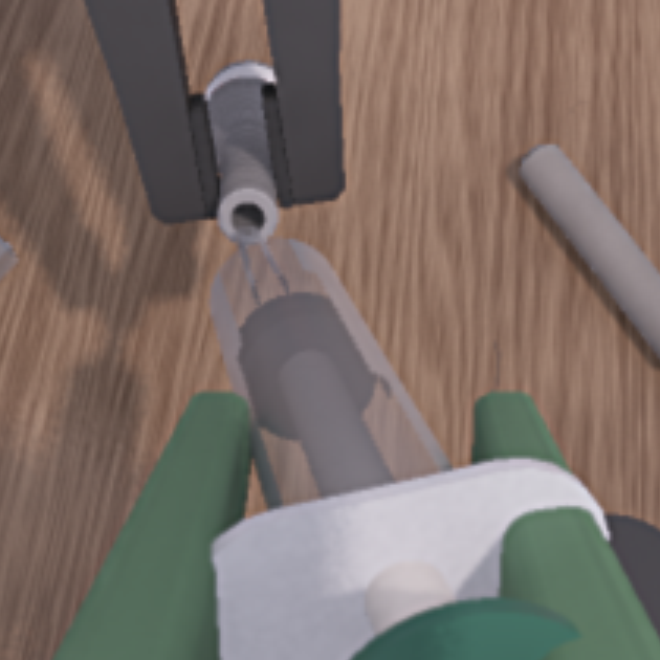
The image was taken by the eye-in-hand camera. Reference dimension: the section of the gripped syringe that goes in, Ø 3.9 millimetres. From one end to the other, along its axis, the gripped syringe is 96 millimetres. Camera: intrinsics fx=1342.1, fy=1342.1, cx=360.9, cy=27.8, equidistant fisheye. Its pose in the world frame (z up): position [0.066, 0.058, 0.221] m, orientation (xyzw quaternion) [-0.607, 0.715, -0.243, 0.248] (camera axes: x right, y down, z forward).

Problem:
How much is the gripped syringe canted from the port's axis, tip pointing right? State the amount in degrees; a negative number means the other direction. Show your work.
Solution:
Tip at x=248, y=237
50 mm back along its center line: x=320, y=405
If it were straight, that would be at x=248, y=429
The difference has a component of 72.0 px right
At about 12.07 px/mm, that's 72.0 / 12.07 = 6.0 mm
Its rear end leans asin(6.0 / 50) = 7° that way, so its tip points left
So: -7
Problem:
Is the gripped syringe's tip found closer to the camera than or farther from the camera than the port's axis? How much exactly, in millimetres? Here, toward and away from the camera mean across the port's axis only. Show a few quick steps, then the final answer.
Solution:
Tip at x=248, y=237, port at x=247, y=218
Gap along the axis ≈ 2.6 mm
Pushed straight in, it lands at x=248, y=230
Its miss has a component of 12.3 px farther from the camera
Scale that way ≈ 7.91 px/mm
Offset = 12.3 / 7.91 = 1.6 mm
So: 1.6 mm farther
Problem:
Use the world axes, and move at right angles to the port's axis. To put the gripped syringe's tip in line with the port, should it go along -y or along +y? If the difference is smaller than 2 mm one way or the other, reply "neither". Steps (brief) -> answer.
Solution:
Move right ≈ -0.1 mm, along [-0.10, -0.99, -0.13]
Move farther from the camera ≈ -1.6 mm, along [-0.62, 0.16, -0.77]
y: -0.1 × -0.99 + -1.6 × 0.16 = -0.2 mm
So: neither
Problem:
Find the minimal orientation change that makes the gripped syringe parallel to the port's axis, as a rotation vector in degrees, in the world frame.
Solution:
[-4, -1, -6]
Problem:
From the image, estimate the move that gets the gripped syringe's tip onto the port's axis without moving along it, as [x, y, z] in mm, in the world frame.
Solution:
[1.0, -0.2, 1.2]
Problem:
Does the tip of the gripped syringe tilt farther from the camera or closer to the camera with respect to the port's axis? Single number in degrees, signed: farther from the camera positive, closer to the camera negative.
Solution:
+2
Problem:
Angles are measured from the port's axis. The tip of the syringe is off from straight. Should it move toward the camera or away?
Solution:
toward
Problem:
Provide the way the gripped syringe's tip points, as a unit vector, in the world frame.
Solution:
[0.76, 0.13, -0.64]
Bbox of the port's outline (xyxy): [230, 201, 265, 235]
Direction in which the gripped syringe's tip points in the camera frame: [-0.20, -0.13, 0.97]
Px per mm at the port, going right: 8.4
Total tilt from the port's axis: 7°
